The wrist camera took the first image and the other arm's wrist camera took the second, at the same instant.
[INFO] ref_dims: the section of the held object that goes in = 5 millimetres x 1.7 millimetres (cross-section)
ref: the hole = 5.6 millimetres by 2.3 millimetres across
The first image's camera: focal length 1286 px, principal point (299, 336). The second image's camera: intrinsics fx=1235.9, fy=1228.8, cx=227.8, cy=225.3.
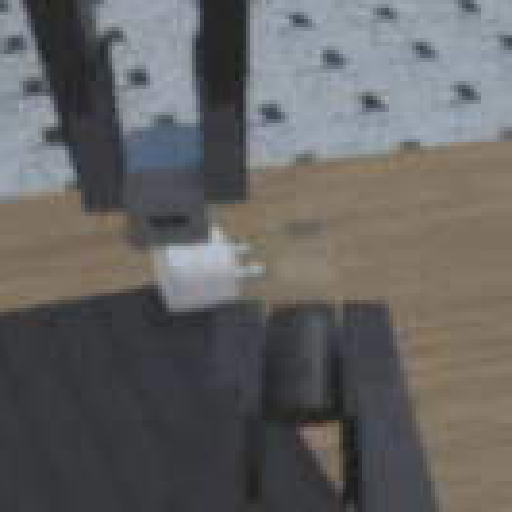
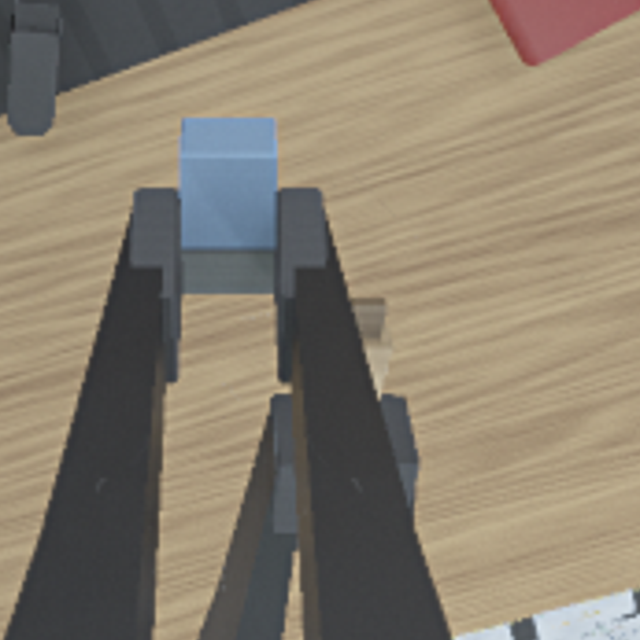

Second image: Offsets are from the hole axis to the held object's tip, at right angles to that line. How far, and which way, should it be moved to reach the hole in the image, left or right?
20.4 mm left
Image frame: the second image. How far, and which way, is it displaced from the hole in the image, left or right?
20.4 mm right
